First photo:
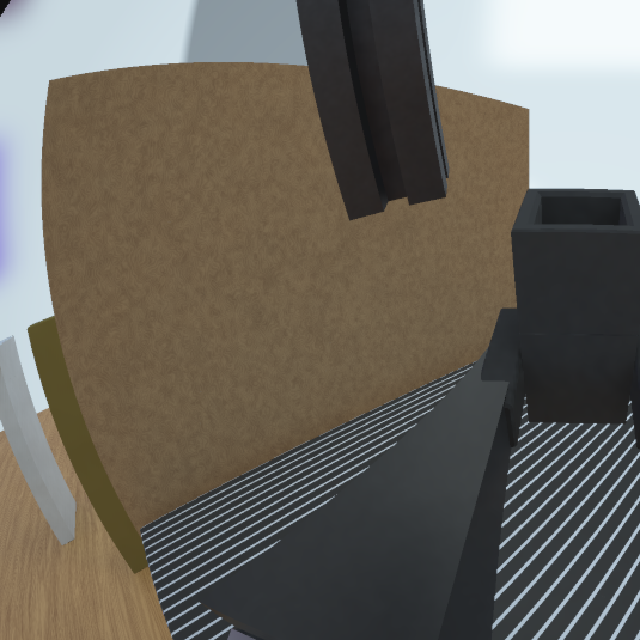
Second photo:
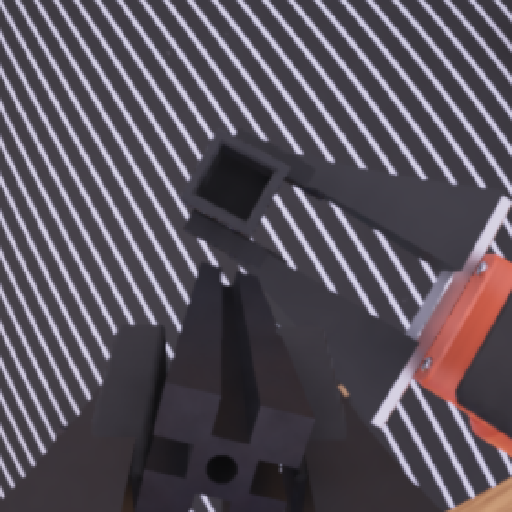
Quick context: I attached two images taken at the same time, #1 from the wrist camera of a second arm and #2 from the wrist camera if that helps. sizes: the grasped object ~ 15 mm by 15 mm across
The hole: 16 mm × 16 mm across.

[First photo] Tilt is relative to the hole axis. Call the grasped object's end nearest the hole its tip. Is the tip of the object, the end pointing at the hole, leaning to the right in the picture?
Yes

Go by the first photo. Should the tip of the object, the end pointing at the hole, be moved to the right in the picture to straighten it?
No

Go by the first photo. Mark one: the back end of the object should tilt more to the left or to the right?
right

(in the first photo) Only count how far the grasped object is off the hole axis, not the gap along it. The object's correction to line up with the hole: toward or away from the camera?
Away

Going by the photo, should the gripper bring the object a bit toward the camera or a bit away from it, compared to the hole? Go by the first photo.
A bit away from the camera, 5.8 mm.

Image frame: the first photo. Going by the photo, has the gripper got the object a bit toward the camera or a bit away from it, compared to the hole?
A bit toward the camera, 5.8 mm.

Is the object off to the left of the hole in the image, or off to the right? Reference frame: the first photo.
It's off to the left.

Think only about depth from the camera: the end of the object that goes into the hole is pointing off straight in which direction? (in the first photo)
Away from the camera
